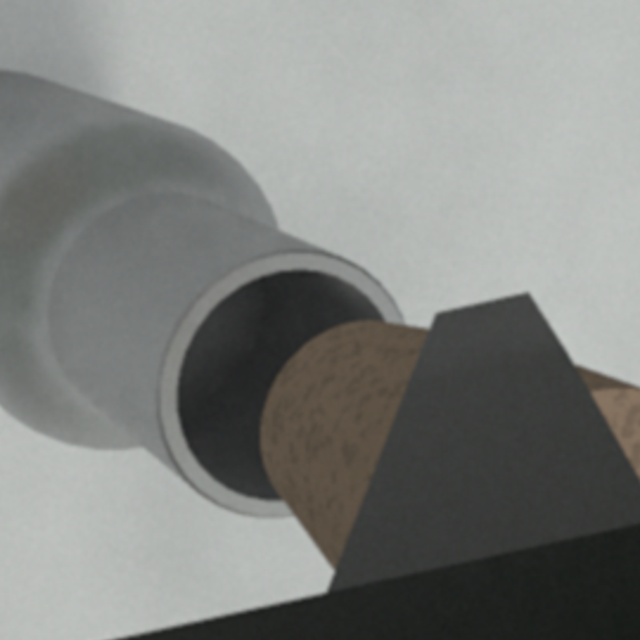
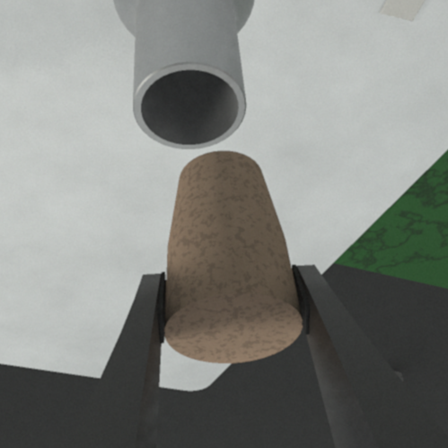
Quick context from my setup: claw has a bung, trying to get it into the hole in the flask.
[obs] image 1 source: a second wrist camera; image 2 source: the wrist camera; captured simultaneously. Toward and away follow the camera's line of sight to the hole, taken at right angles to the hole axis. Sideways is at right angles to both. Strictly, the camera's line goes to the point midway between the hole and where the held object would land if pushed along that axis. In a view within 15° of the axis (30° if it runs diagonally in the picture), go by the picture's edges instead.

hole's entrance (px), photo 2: x=189, y=109
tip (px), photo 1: x=360, y=424
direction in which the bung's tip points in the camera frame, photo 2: [-0.07, -0.78, 0.63]
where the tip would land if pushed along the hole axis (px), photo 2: x=213, y=94
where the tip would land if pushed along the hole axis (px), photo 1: x=235, y=349
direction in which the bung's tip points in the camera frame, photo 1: [-0.51, -0.23, 0.83]
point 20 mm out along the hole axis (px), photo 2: x=192, y=165
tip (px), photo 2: x=221, y=180

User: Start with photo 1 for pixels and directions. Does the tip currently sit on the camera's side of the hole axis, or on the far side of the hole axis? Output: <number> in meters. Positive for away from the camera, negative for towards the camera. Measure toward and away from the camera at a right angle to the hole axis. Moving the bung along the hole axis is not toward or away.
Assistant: -0.0078

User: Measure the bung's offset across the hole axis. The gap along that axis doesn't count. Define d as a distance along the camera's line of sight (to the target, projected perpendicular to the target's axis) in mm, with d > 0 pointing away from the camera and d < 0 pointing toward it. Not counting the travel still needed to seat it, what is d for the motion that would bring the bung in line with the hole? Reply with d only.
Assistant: 7.8
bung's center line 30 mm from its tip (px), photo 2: x=230, y=292
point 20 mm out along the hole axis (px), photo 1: x=373, y=437
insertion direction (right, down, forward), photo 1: [-0.51, -0.23, 0.83]
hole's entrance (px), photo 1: x=291, y=386
